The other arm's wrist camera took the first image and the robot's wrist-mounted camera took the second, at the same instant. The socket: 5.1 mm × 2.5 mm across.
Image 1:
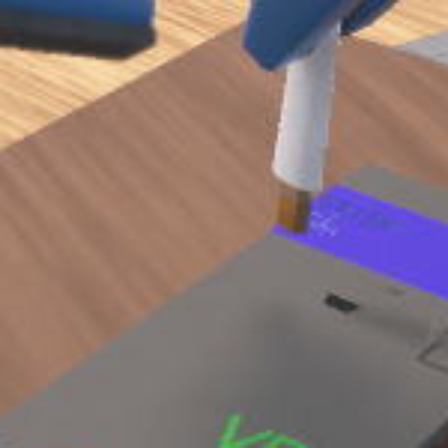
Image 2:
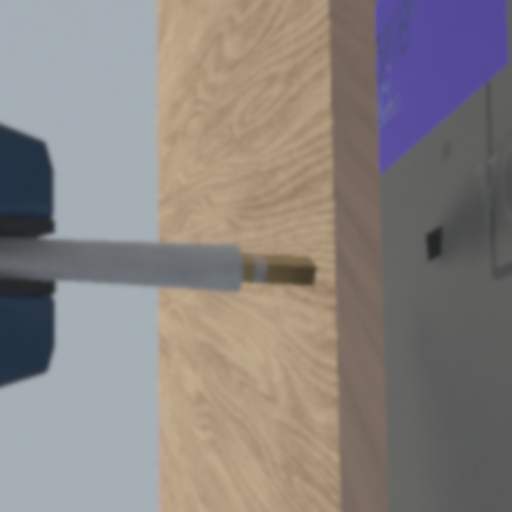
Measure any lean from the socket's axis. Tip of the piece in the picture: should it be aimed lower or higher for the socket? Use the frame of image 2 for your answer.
higher

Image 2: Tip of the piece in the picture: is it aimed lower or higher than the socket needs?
lower

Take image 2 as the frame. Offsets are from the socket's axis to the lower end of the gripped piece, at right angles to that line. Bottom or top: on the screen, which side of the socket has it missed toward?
bottom

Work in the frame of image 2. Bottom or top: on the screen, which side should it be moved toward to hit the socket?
top

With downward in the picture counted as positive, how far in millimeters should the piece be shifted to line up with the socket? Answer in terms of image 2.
-2 mm

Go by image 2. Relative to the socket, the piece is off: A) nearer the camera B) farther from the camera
B

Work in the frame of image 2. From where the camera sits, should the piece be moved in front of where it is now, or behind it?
in front
